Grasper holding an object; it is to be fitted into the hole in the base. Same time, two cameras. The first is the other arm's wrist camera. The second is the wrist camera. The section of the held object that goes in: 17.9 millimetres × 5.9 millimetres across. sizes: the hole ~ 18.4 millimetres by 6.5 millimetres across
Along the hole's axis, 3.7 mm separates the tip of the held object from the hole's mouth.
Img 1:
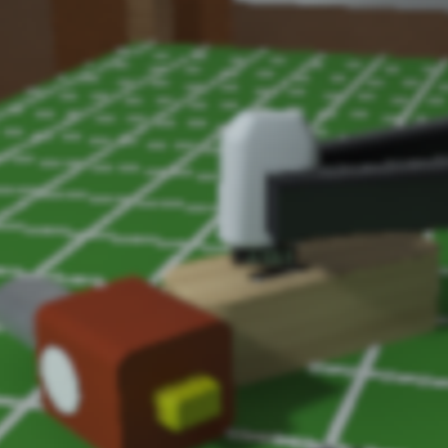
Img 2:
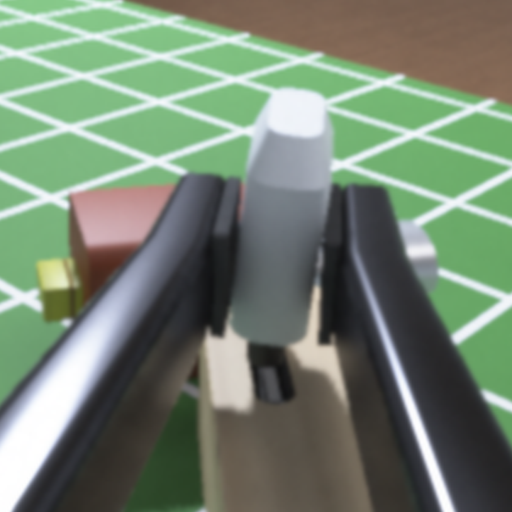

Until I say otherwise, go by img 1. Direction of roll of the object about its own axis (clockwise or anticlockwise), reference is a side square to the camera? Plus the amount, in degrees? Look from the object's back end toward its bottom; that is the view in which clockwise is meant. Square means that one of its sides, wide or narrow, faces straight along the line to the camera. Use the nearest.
Can't tell exactly from this view: probably between 6.0 deg clockwise and 25.0 deg anticlockwise. A closer look or another angle would help.
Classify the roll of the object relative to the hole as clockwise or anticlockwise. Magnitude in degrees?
clockwise, 10.0 deg
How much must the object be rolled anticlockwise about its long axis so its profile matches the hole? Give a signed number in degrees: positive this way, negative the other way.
10.0
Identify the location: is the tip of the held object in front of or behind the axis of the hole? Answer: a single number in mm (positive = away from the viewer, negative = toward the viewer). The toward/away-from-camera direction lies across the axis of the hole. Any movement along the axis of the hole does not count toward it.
-2.4
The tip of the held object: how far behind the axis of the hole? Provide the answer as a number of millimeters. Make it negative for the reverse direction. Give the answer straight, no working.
-2.4
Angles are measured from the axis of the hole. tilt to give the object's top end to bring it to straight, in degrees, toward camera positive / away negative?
+5.5°
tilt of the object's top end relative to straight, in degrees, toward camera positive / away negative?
-5.5°
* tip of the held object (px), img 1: (263, 262)
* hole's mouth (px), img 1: (279, 272)
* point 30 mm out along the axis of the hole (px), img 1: (278, 162)
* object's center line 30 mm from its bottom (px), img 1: (270, 149)
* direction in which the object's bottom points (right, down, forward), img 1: [-0.07, 0.96, 0.28]
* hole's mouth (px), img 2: (269, 370)
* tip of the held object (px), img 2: (267, 334)
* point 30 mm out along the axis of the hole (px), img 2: (279, 193)
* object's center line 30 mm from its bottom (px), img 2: (289, 167)
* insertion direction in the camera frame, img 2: [-0.05, 0.93, 0.37]
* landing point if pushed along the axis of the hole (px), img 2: (266, 354)
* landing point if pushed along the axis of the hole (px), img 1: (263, 276)
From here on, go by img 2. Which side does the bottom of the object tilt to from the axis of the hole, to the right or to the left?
left
